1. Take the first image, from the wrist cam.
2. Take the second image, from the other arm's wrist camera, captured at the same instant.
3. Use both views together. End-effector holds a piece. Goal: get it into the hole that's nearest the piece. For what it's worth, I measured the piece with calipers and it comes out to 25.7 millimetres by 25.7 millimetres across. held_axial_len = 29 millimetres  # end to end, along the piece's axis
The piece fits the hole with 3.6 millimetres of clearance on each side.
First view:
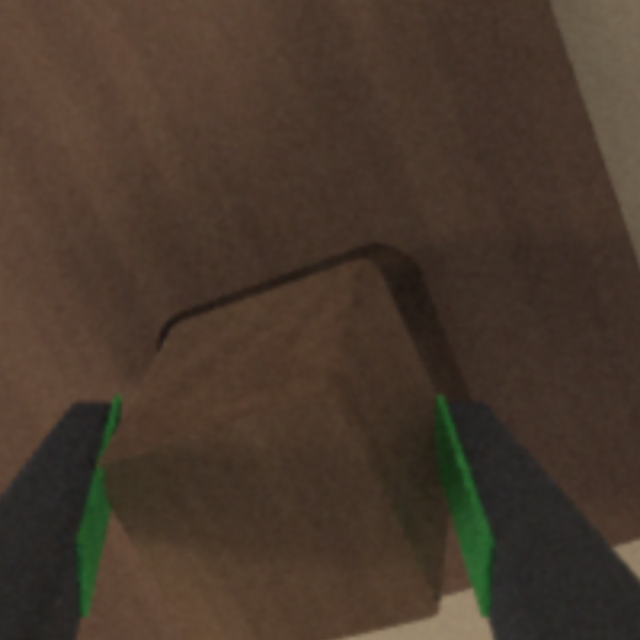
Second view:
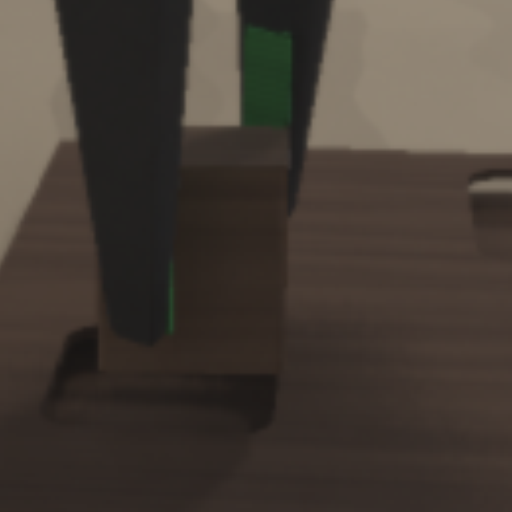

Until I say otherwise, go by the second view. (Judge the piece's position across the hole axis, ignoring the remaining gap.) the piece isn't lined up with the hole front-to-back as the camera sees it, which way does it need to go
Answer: back, away from the camera
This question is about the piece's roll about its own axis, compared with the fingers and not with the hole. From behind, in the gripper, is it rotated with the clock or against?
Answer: against
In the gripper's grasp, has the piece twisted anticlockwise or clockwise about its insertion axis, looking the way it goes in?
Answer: Anticlockwise
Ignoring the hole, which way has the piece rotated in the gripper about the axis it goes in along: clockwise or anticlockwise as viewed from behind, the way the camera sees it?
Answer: anticlockwise
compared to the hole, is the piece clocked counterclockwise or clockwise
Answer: counterclockwise
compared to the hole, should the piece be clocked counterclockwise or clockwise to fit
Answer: clockwise
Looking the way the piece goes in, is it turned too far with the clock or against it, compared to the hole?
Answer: Against it
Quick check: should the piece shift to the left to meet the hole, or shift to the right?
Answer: It should shift to the left.
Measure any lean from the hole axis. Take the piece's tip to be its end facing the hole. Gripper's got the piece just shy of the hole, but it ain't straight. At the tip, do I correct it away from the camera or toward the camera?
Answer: Away
